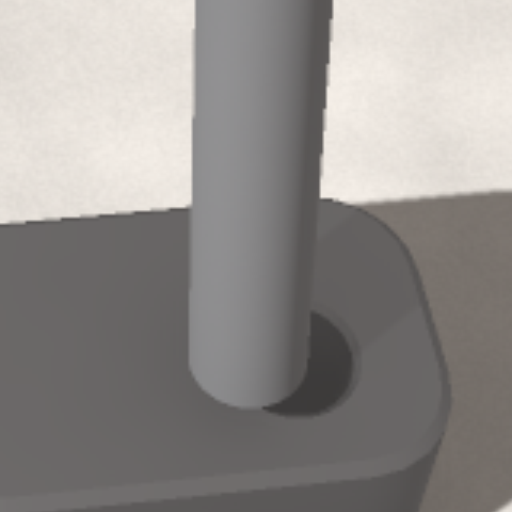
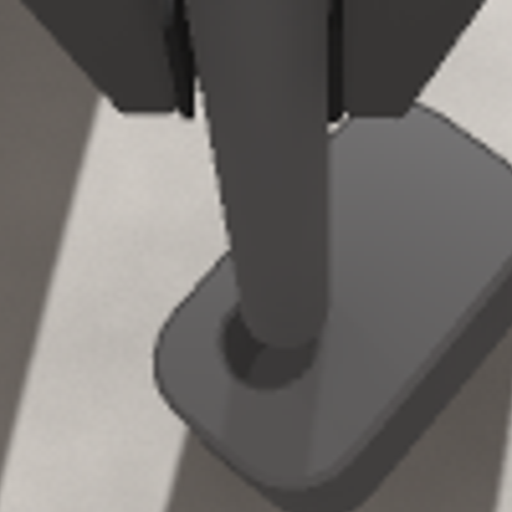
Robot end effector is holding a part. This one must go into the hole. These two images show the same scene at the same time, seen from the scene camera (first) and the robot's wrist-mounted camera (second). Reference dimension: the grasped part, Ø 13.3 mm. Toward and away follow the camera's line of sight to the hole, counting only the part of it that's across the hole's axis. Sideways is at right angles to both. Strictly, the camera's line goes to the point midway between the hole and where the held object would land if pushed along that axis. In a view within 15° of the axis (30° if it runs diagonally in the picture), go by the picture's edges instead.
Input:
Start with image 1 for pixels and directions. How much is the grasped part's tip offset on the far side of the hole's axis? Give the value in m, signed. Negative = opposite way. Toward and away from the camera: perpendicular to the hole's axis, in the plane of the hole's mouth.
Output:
-0.0030

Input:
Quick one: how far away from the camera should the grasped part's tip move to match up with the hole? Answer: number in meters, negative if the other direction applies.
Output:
+0.0030

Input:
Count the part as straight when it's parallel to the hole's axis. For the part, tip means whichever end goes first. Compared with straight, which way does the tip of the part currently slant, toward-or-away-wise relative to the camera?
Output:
Toward the camera

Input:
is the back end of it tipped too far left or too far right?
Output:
left

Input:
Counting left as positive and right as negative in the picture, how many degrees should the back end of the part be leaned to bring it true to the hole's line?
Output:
-6°

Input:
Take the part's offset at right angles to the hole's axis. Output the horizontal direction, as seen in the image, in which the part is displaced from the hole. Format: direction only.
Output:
left
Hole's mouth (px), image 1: (291, 354)
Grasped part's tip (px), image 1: (248, 357)
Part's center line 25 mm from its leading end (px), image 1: (254, 215)
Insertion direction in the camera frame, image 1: [-0.05, 0.72, 0.69]
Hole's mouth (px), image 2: (267, 340)
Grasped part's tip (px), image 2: (285, 306)
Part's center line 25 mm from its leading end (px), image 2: (280, 254)
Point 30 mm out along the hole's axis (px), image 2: (235, 282)
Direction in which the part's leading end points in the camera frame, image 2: [-0.01, 0.49, 0.87]
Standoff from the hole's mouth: 0.0020 m
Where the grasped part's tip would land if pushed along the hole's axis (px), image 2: (286, 310)
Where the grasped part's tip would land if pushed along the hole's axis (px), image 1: (245, 366)

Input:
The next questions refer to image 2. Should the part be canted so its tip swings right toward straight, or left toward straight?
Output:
Right
